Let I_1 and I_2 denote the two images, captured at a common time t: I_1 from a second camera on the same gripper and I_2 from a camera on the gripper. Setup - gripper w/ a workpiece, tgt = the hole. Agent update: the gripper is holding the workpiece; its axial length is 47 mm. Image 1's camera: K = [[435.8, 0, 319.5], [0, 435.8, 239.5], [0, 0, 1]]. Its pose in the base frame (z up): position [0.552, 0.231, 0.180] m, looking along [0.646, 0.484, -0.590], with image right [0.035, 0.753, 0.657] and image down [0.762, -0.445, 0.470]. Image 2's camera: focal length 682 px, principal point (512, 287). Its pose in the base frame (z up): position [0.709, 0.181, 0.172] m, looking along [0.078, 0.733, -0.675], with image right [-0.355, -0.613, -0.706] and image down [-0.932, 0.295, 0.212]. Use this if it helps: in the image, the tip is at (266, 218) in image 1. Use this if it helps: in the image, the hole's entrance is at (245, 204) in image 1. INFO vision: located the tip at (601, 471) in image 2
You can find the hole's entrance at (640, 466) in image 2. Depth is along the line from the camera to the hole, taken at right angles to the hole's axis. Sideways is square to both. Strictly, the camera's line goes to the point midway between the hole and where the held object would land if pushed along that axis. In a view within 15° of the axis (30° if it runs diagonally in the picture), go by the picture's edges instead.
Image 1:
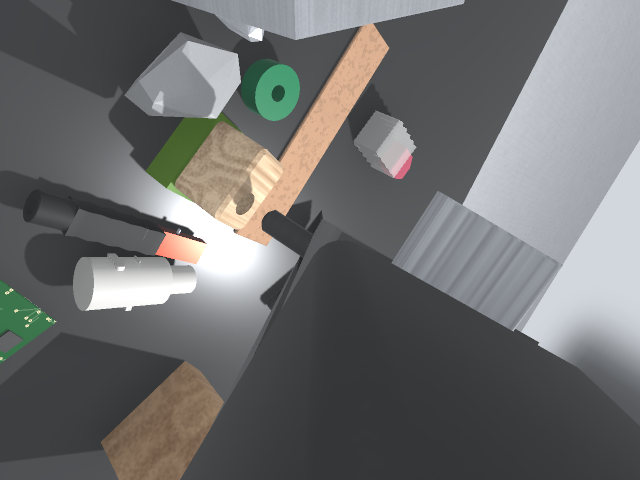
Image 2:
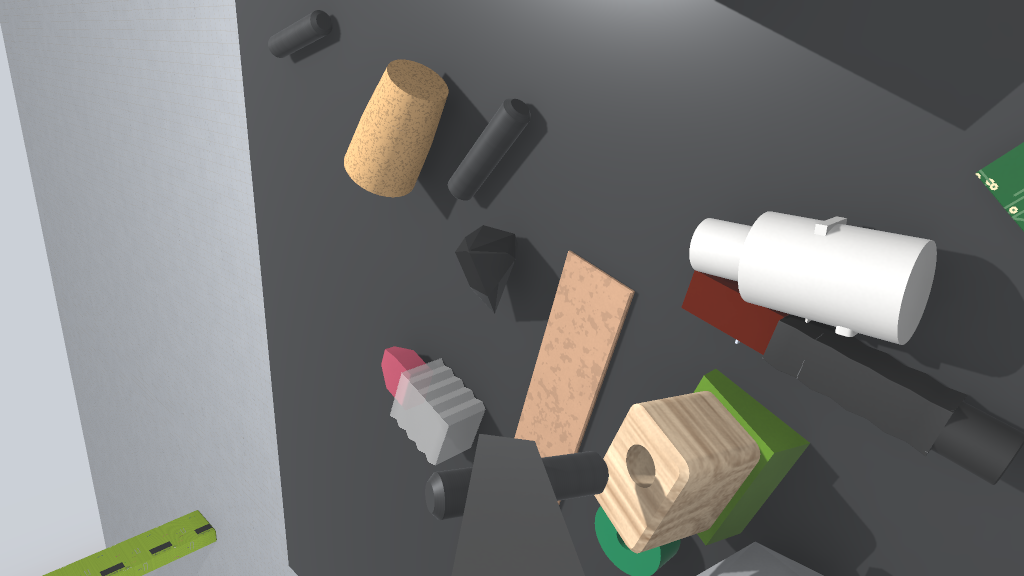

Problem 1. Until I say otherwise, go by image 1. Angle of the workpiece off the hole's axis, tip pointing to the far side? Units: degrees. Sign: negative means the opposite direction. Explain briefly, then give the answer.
If it were straight, the workpiece would be seen about 62° from end-on
It's seen about 68° from end-on
Its tail end leans 68 - 62 = 6° to the far side, so its tip points to the near side
Answer: -6
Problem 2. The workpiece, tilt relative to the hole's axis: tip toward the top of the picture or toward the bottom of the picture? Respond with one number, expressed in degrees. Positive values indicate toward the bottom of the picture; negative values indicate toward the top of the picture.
3
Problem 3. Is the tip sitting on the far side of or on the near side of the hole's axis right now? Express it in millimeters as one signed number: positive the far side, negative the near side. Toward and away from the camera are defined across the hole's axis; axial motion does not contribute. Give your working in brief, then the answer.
Image 1: tip at (266, 218), hole at (245, 204)
Image 2: tip at (601, 471), hole at (640, 466)
Let g be the gap along the axis, d the offset away from image 1's camera, and s the offset downward in image 1
s ≈ -0.5 mm
In image 1 it looks 11.2 mm out along the axis: 0.85 g + 0.52 d = 11.2
In image 2 it looks -1.1 mm across the axis (down is positive): -0.87 d - 0.49 s = -1.1
Solving: g = 12.2 mm, d = 1.5 mm
Answer: 1.5
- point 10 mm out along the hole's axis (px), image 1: (260, 215)
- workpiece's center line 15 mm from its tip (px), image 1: (293, 236)
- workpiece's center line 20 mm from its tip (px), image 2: (532, 481)
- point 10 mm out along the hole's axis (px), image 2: (611, 473)
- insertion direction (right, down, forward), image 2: [0.85, -0.05, 0.52]
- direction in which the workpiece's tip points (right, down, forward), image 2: [0.91, -0.02, 0.42]
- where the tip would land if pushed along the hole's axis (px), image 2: (636, 462)
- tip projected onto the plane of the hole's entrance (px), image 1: (247, 204)
